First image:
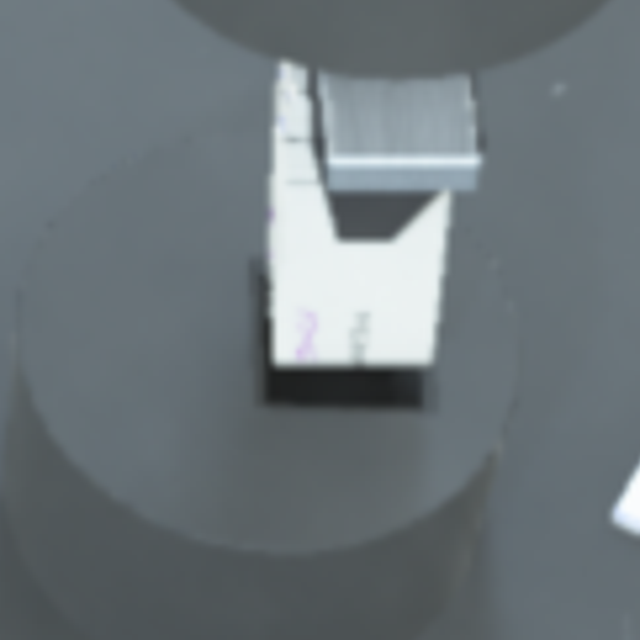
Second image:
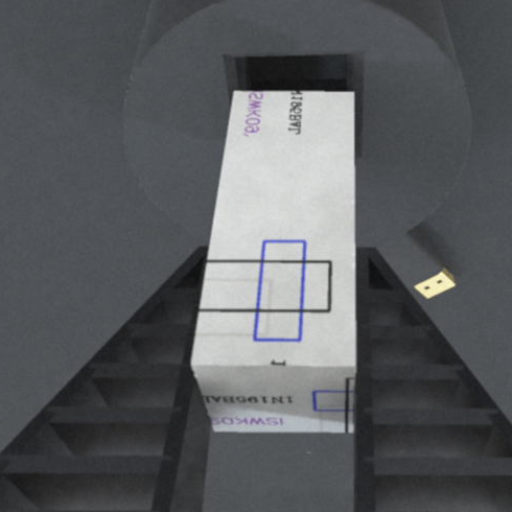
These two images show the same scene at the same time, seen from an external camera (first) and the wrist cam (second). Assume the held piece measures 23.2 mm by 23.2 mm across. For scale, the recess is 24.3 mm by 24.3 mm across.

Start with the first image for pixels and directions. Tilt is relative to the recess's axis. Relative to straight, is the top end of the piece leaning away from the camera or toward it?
It leans 2 degrees away from the camera.
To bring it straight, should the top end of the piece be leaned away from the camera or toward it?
Lean it 2 degrees toward the camera.
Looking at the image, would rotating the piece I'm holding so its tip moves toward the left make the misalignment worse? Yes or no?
No
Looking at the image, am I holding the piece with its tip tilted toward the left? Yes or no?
No
